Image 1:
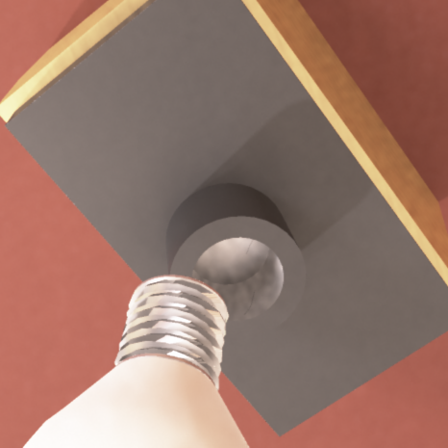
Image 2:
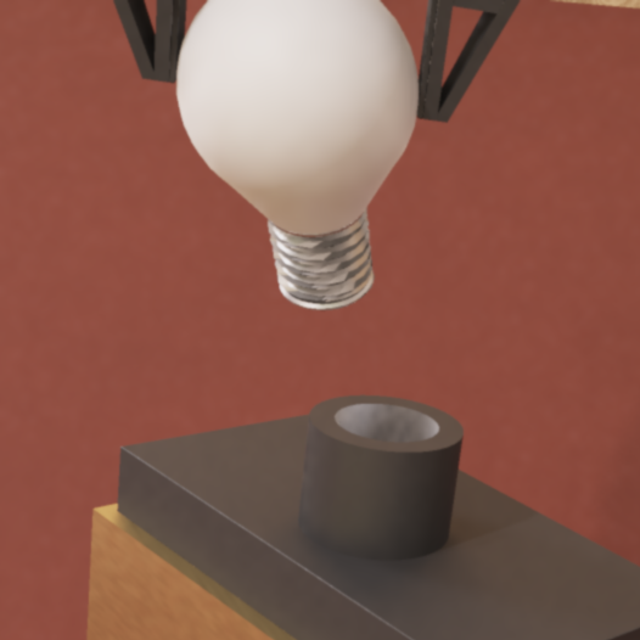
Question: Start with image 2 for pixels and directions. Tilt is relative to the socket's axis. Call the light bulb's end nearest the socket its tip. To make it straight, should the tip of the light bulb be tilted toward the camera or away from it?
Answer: The tip should be tilted 24° toward the camera.
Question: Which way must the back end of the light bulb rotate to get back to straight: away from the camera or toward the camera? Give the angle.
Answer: Away from the camera, 24°
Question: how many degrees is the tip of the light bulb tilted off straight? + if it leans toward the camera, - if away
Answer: -24°
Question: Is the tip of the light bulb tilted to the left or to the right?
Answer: The tip is tilted to the right.
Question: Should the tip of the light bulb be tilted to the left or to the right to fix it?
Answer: The tip should be tilted to the left.
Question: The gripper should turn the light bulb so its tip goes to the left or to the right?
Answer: So the tip goes to the left.
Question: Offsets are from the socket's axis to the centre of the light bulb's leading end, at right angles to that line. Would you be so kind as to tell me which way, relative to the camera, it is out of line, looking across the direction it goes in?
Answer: Away from the camera
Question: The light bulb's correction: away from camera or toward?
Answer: Toward the camera.
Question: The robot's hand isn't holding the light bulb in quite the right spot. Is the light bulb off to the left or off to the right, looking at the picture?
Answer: It's off to the left.
